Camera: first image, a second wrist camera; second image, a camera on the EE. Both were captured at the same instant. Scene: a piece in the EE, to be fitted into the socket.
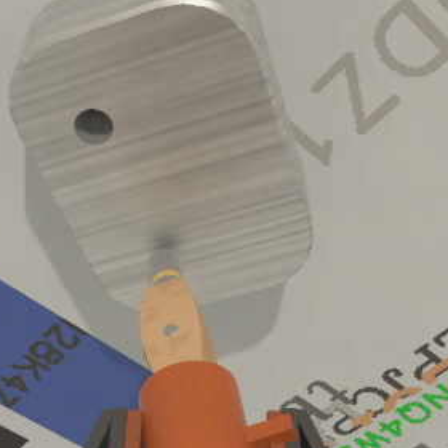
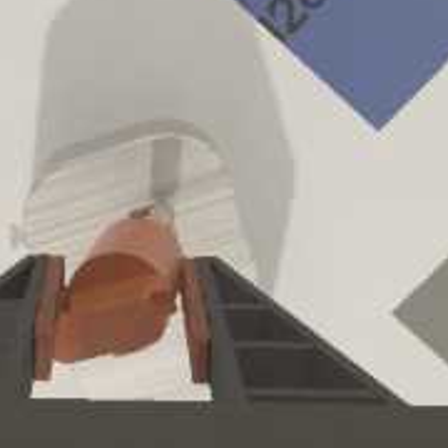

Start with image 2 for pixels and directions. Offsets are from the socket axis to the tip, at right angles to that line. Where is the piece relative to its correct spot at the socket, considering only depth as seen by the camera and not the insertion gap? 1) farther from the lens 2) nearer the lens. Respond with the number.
2

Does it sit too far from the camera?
No.

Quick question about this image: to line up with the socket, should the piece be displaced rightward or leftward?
It should be displaced rightward.

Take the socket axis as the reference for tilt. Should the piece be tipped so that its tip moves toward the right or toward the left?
Its tip should move toward the left.

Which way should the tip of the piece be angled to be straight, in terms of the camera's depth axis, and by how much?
Toward the camera, 3°

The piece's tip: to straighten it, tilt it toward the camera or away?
Toward, by 3°.
